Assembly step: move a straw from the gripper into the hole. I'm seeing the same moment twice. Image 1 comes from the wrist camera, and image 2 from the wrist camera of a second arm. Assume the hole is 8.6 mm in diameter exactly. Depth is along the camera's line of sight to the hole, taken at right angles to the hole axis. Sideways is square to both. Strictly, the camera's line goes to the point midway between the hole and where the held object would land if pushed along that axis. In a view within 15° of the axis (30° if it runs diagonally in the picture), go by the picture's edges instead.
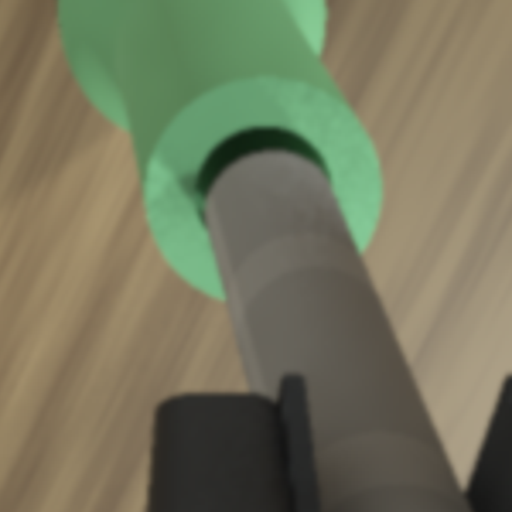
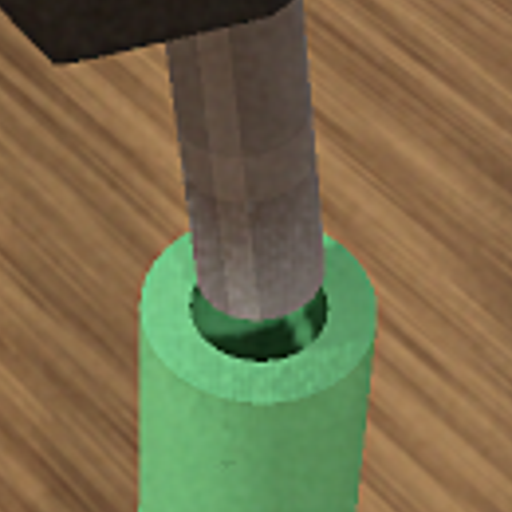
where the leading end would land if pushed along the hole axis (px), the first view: (263, 193)
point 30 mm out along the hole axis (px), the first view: (359, 430)
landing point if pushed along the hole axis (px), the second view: (258, 305)
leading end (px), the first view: (270, 212)
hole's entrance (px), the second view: (258, 305)
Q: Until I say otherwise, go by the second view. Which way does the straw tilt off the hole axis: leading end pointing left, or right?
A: right
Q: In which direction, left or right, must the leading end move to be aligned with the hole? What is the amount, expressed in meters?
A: 0.0000 m
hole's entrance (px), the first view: (263, 192)
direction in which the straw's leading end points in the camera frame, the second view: [0.08, 0.81, 0.58]
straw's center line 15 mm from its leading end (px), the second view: (241, 91)
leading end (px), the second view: (260, 269)
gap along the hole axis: 0.0033 m
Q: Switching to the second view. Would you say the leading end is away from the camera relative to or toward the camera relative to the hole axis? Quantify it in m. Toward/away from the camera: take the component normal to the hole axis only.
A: 0.0000 m
